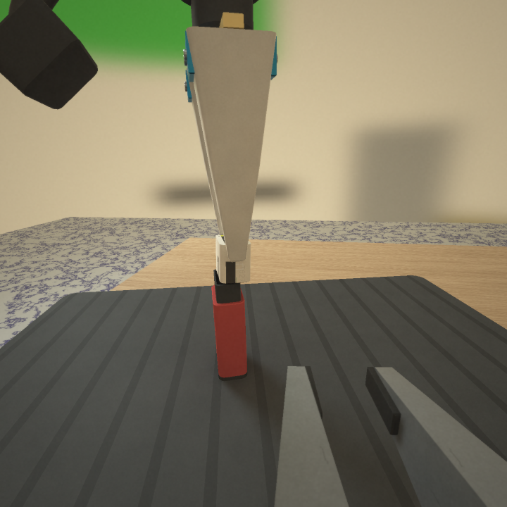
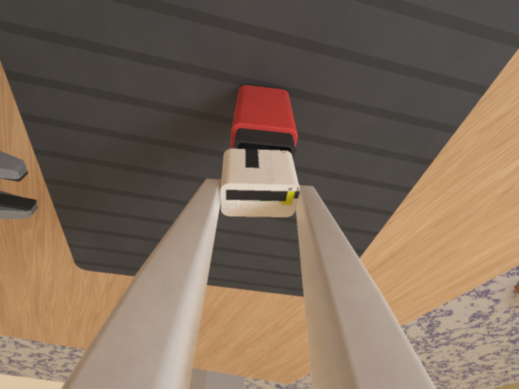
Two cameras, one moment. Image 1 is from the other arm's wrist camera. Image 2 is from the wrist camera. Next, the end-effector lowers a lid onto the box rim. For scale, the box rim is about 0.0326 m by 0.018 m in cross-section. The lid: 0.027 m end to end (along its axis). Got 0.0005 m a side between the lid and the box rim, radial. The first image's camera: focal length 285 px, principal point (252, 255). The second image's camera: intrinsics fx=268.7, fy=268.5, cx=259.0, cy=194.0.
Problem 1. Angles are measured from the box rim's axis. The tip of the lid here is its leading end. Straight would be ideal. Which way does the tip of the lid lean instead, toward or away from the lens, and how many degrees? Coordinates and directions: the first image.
Toward the lens, 3°
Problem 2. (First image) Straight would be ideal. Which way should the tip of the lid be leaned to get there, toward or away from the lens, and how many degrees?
Away from the lens, 3°
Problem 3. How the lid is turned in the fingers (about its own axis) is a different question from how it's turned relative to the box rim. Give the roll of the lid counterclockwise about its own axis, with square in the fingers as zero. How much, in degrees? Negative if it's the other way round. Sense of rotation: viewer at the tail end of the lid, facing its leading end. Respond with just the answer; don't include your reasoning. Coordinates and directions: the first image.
0
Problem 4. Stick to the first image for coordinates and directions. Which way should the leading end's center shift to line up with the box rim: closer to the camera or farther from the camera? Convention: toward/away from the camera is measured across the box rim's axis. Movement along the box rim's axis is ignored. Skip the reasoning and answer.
Farther
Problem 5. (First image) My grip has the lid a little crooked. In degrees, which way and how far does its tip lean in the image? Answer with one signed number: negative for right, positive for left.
3°
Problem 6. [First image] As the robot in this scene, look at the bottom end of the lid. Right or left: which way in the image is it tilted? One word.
left
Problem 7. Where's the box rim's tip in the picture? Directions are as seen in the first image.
(226, 276)
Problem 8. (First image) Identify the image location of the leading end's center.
(232, 274)
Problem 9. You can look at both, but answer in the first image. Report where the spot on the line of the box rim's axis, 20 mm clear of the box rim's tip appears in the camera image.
(224, 251)
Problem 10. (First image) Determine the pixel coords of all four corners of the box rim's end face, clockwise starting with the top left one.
(213, 269), (235, 267), (240, 283), (215, 286)
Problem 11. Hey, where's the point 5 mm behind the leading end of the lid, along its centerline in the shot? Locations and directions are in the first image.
(232, 268)
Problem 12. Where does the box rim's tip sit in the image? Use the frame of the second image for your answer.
(263, 157)
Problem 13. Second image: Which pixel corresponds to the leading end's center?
(257, 166)
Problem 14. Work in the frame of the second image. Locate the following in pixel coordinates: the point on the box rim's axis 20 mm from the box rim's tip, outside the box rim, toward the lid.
(263, 180)
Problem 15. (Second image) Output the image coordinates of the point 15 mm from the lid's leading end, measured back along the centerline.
(258, 184)
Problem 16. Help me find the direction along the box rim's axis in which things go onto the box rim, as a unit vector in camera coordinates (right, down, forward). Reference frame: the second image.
[0.00, -0.64, 0.77]
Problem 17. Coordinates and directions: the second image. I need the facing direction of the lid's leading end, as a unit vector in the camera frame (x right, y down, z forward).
[-0.05, -0.69, 0.72]
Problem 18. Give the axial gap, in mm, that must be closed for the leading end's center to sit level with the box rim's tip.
1.9 mm
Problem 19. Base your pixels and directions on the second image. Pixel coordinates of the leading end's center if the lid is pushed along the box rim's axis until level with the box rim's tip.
(257, 164)
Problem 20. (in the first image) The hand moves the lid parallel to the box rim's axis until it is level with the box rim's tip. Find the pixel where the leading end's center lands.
(232, 277)
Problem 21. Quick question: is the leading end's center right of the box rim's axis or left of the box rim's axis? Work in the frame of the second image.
Left
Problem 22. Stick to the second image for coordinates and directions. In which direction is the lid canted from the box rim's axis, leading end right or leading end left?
Left
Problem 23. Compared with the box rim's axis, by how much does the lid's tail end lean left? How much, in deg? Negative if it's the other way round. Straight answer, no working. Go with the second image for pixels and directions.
-3
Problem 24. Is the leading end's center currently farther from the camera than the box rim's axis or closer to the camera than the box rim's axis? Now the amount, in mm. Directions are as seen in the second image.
4.1 mm farther
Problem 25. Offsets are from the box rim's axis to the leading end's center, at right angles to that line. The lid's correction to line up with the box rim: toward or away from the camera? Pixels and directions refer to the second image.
Toward
